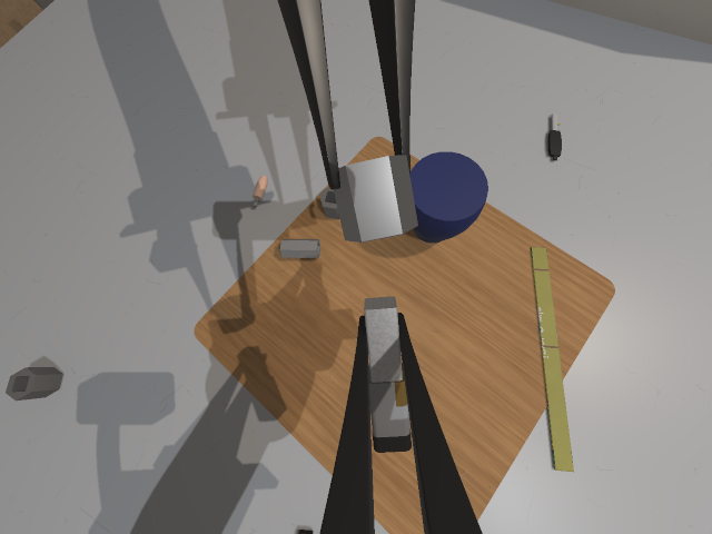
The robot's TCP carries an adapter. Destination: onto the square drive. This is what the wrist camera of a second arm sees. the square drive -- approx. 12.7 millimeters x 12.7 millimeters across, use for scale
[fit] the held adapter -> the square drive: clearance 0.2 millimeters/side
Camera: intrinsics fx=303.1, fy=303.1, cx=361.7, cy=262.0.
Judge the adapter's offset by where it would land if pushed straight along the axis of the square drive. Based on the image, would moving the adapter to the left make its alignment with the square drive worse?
No
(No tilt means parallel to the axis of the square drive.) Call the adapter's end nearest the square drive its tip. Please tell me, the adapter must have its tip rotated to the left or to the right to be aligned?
To the left.
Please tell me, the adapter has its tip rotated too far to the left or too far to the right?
Too far to the right.
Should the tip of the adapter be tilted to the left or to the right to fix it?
The tip should be tilted to the left.
